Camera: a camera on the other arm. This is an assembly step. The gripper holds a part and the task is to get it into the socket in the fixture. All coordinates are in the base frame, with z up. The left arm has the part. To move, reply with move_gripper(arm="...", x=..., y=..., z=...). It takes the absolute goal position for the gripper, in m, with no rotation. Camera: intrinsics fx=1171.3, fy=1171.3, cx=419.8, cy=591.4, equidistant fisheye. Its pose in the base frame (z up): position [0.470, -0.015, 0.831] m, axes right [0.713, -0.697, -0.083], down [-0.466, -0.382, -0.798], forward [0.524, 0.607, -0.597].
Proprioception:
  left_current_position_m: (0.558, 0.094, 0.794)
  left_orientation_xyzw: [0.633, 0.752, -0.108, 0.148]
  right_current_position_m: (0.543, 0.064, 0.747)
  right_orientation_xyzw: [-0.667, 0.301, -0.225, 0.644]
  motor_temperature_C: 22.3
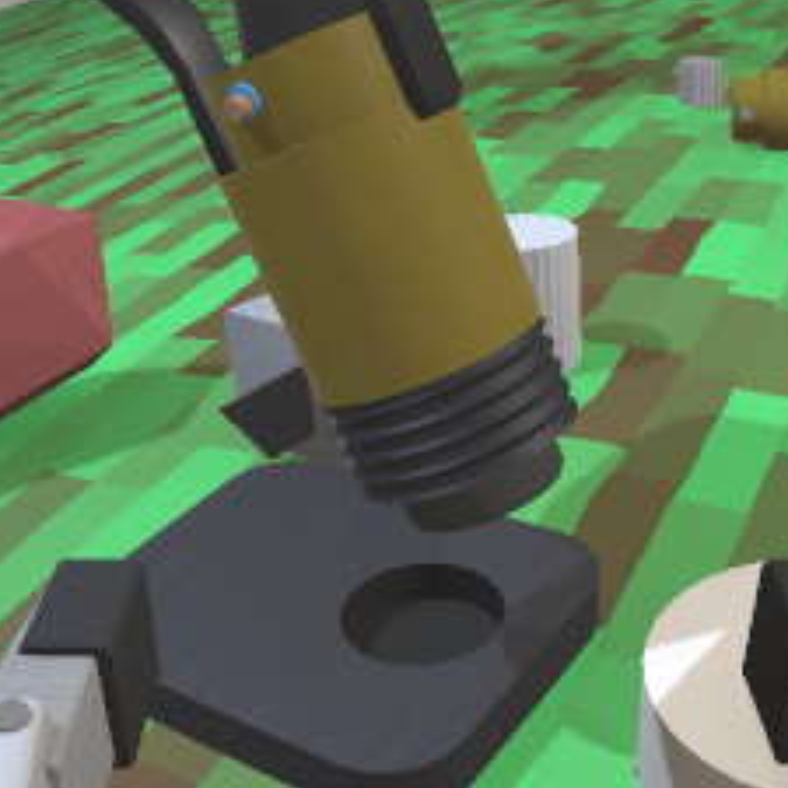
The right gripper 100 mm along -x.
move_gripper(arm="right", x=0.443, y=0.064, z=0.747)
